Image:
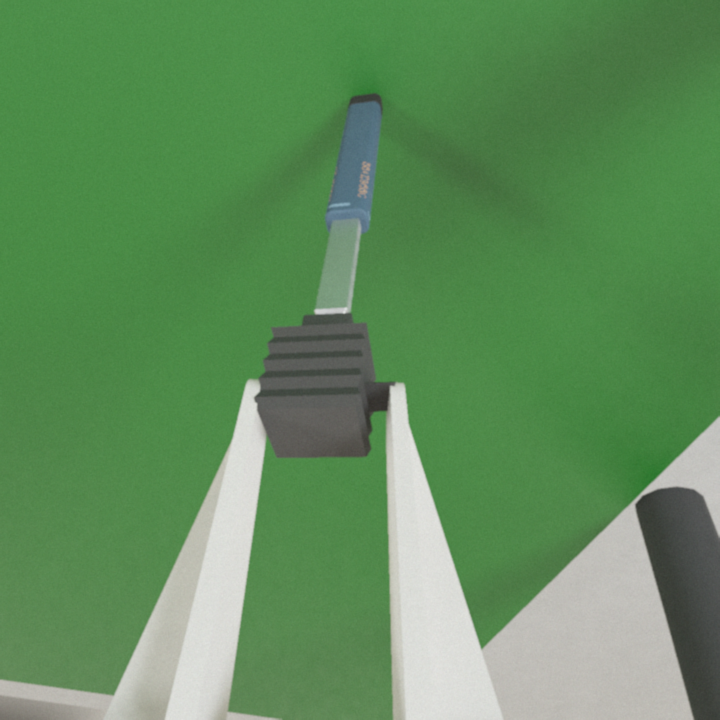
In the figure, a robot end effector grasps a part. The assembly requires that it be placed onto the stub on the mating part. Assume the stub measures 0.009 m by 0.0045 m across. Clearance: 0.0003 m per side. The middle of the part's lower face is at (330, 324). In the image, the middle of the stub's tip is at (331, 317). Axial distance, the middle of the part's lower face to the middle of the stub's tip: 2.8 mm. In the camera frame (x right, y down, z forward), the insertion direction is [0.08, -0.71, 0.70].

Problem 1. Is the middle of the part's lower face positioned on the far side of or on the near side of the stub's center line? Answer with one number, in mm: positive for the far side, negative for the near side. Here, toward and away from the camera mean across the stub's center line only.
0.0
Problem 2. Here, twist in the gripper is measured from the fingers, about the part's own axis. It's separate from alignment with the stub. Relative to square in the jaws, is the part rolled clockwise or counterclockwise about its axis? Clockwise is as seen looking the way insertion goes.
Counterclockwise
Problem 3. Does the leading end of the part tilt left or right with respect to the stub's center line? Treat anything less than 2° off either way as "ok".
ok
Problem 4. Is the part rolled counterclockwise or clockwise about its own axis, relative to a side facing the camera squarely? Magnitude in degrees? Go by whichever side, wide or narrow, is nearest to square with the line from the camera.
15.9° counterclockwise
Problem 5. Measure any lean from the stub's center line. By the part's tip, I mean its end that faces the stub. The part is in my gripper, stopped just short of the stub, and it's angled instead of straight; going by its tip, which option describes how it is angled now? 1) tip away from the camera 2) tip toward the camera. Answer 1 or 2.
2
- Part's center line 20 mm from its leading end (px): (321, 381)
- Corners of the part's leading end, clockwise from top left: (303, 314), (351, 311), (356, 334), (309, 337)
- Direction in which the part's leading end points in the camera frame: [0.08, -0.74, 0.67]
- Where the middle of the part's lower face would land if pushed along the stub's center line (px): (331, 317)
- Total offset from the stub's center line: 0.1 mm
